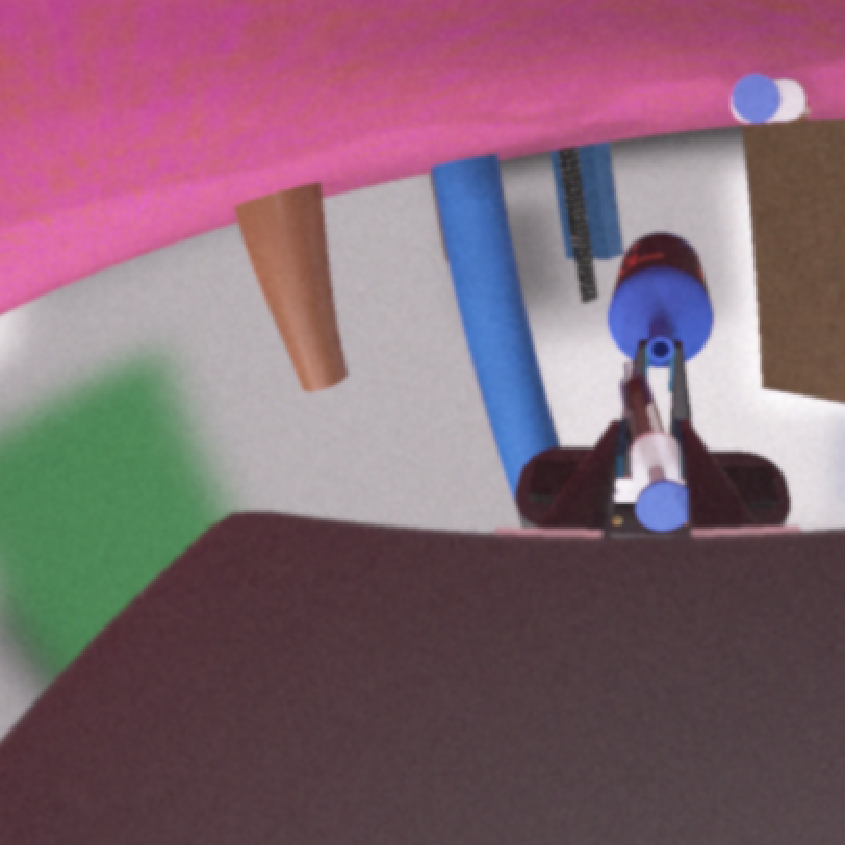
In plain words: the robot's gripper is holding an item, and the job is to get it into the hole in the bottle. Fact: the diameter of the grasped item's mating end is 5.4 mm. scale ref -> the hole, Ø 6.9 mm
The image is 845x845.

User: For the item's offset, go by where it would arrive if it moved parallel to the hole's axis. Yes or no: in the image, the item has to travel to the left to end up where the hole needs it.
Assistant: No
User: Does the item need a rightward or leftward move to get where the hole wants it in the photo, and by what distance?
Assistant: Rightward, 11 mm
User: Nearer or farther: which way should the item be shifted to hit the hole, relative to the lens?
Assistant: Nearer
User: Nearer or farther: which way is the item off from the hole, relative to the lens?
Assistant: Farther
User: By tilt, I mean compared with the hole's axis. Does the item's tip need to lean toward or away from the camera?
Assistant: It needs to lean toward the camera.
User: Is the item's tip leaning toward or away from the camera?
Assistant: It's leaning away from the camera.
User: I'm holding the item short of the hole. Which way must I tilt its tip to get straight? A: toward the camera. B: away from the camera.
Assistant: A
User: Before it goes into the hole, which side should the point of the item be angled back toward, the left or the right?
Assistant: It should be angled back toward the right.
